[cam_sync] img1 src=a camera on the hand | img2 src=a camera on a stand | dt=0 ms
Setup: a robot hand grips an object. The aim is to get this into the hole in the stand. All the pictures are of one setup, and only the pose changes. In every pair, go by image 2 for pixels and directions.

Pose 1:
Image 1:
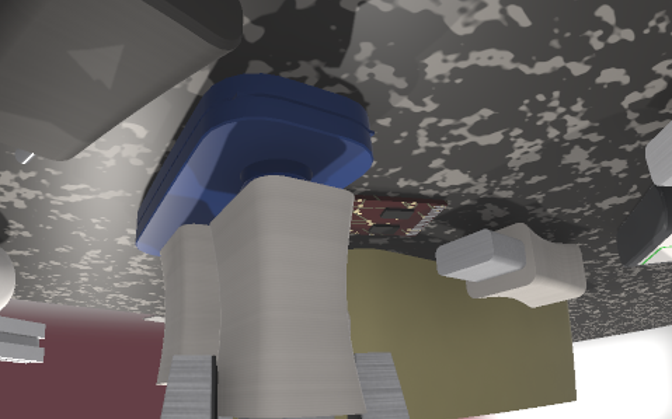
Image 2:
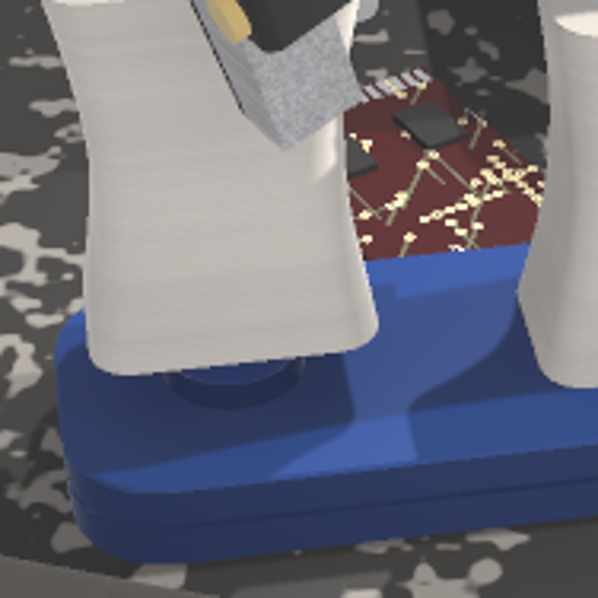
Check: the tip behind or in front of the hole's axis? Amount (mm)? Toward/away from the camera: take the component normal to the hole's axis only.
0.0 mm
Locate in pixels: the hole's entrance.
[233, 364]
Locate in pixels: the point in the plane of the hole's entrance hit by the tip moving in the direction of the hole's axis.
[233, 364]

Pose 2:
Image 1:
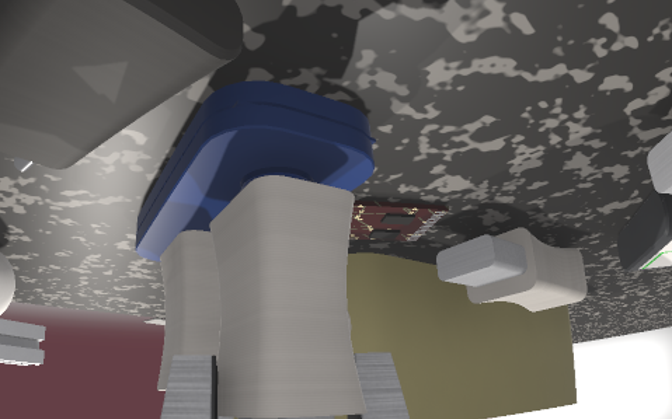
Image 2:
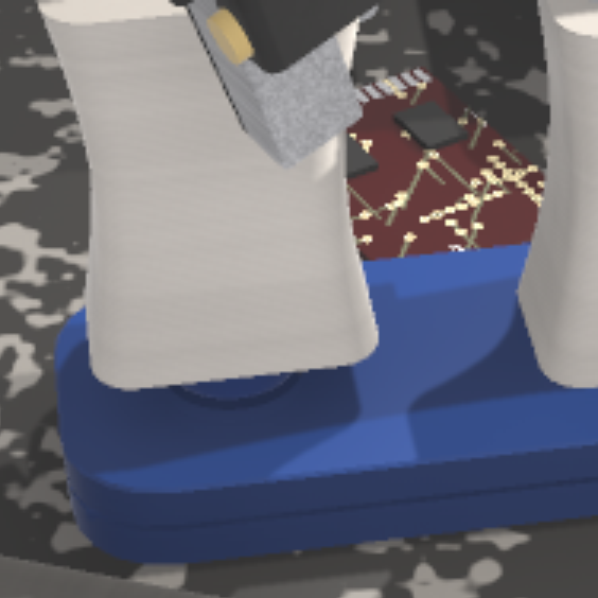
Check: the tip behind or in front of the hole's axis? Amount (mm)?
0.0 mm
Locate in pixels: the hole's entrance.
[233, 364]
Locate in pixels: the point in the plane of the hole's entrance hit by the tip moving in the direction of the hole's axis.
[233, 364]

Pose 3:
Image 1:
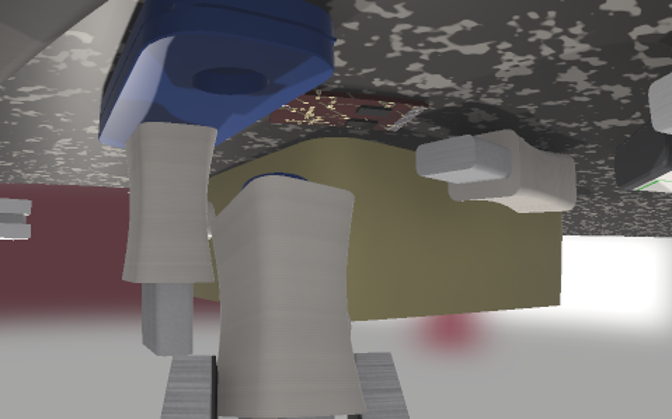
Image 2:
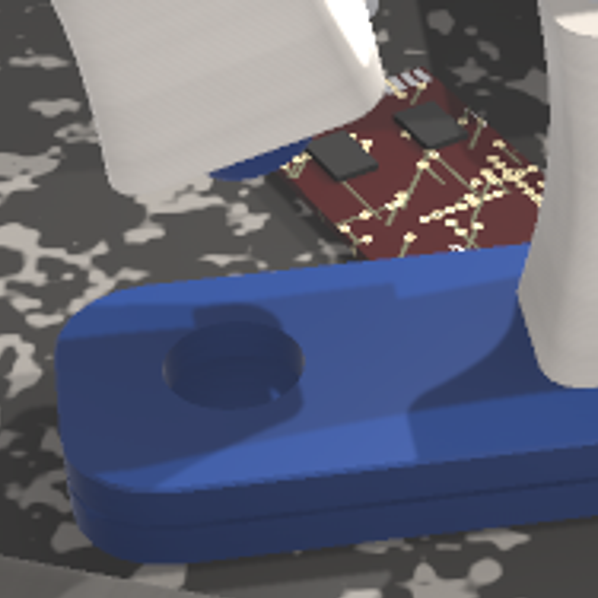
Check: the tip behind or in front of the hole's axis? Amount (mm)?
Behind, 14.4 mm
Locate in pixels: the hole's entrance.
[233, 364]
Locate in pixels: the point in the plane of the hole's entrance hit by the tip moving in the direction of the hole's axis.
[266, 288]
